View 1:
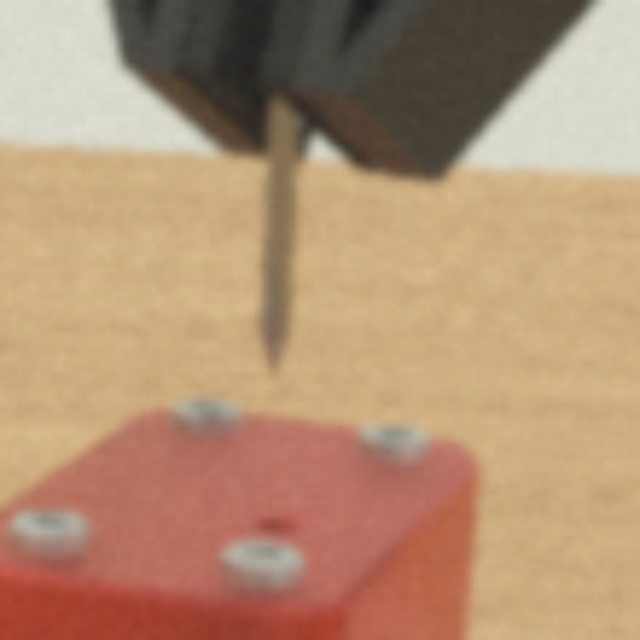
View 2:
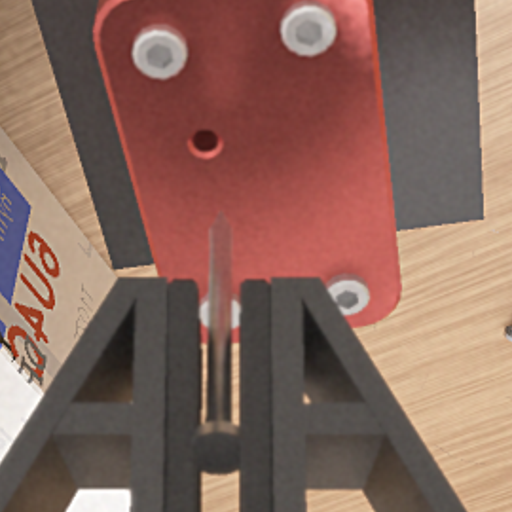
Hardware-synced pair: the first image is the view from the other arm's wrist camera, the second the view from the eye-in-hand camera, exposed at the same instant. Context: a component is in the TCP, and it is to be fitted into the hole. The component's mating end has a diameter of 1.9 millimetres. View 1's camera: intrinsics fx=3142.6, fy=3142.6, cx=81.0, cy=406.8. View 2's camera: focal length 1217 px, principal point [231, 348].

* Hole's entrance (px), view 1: [277, 525]
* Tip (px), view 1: [273, 374]
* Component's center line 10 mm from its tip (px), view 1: [280, 207]
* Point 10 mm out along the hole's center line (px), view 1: [288, 359]
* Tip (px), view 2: [221, 211]
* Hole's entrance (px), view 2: [205, 143]
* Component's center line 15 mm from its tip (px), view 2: [220, 322]
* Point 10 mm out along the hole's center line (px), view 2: [203, 209]
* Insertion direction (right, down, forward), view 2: [0.00, -0.67, 0.74]
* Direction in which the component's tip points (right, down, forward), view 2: [0.00, -0.64, 0.77]
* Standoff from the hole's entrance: 8.6 mm
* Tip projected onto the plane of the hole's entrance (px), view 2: [221, 155]
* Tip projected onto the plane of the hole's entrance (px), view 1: [264, 515]

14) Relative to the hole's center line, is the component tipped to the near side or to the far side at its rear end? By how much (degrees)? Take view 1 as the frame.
2° to the near side

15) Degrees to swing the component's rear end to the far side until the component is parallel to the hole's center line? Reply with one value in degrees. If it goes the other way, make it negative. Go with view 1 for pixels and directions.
2

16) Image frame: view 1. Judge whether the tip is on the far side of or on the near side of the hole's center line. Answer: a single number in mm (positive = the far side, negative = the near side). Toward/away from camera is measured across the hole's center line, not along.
1.8

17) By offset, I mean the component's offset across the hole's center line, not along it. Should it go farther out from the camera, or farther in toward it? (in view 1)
Farther in toward the camera, 1.8 mm.

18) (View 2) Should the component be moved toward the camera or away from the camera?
toward the camera

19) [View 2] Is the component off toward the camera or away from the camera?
away from the camera
